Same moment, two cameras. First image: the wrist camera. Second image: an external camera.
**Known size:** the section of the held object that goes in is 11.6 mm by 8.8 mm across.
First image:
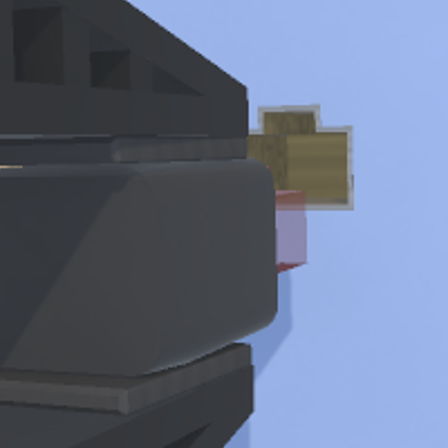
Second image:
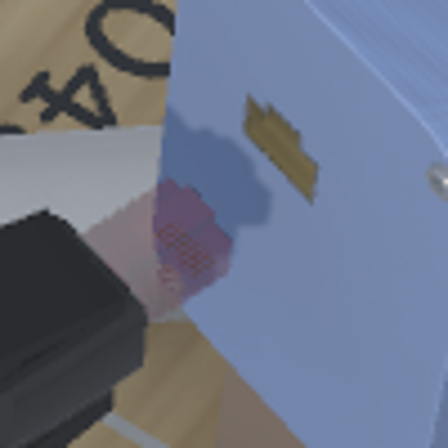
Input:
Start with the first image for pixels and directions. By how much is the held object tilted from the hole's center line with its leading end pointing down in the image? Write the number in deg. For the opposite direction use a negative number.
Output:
-1.3
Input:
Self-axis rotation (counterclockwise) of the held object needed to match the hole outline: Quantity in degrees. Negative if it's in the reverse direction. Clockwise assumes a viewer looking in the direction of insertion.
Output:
0.0
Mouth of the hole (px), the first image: (290, 169)
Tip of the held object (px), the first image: (248, 226)
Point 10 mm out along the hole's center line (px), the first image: (251, 171)
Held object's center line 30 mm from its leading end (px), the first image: (78, 266)
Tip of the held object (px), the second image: (201, 223)
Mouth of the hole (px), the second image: (280, 149)
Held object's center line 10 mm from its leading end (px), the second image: (134, 266)
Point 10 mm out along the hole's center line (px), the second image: (214, 190)
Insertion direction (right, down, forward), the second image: [0.79, -0.50, 0.35]
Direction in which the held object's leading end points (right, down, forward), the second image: [0.79, -0.51, 0.33]
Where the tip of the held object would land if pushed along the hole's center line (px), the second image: (278, 174)
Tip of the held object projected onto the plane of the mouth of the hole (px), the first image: (294, 218)
